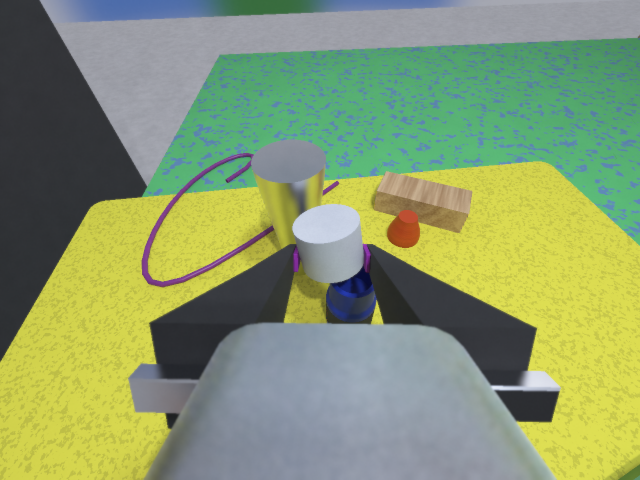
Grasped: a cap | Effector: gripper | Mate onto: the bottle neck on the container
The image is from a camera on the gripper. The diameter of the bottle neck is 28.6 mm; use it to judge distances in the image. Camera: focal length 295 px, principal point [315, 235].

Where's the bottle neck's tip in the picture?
[353, 276]
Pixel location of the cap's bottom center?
[333, 260]
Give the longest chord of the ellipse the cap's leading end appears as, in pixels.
62
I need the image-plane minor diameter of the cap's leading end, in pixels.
41
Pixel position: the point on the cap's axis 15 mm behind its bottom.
[329, 240]
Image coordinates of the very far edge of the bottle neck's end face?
[354, 257]
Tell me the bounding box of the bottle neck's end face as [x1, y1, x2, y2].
[330, 257, 377, 296]
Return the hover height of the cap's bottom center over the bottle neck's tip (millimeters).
13.1
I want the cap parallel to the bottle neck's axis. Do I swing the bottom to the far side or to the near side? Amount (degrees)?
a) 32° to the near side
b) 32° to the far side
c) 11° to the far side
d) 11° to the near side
c
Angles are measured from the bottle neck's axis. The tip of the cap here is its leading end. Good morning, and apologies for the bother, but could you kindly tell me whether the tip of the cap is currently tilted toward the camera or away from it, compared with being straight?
Toward
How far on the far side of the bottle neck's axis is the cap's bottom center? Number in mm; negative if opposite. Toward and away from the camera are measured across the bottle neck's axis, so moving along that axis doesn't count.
+0.2
